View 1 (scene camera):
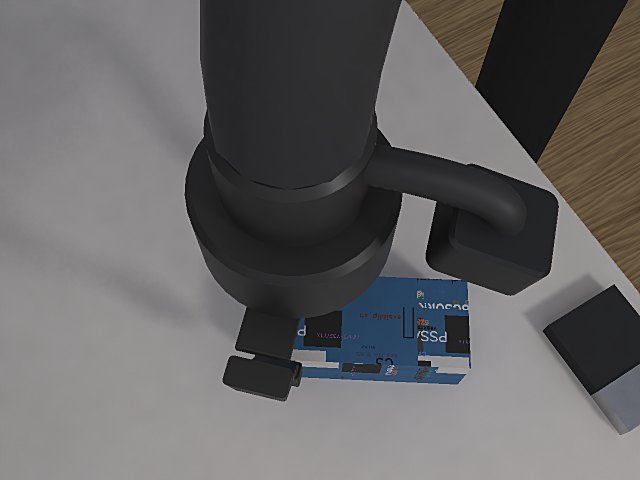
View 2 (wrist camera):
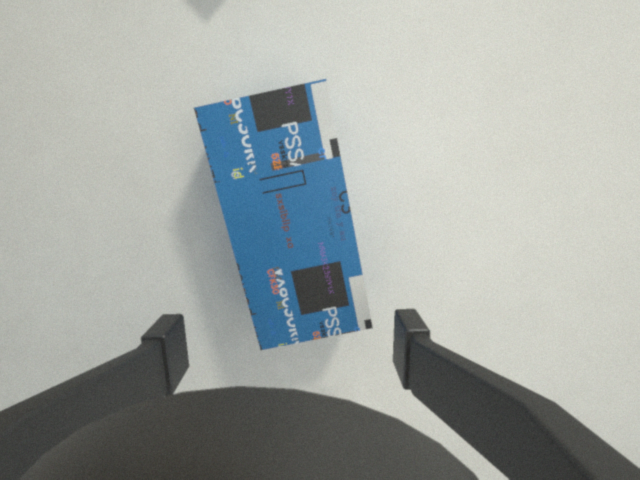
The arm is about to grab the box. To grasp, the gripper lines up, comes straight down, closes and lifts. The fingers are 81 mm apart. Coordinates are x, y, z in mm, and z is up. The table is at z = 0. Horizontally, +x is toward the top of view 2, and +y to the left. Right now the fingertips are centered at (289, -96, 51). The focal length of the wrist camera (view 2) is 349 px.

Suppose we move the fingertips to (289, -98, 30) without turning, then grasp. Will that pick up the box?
Yes.
